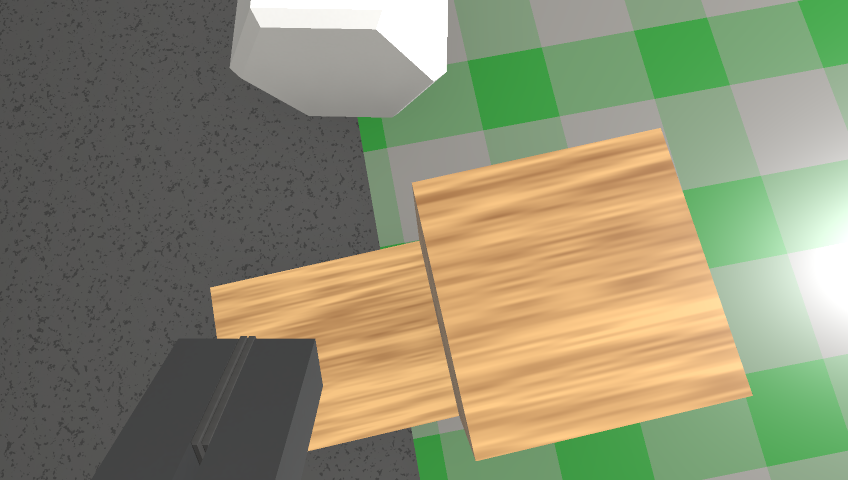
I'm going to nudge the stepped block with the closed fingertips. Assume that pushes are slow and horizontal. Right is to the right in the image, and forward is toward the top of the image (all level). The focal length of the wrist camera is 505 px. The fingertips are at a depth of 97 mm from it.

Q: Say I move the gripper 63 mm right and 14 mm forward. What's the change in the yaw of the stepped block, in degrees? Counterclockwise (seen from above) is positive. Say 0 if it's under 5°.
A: 0

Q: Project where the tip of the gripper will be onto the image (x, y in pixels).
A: (579, 284)

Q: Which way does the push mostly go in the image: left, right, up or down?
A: right

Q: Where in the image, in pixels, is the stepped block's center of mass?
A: (495, 309)
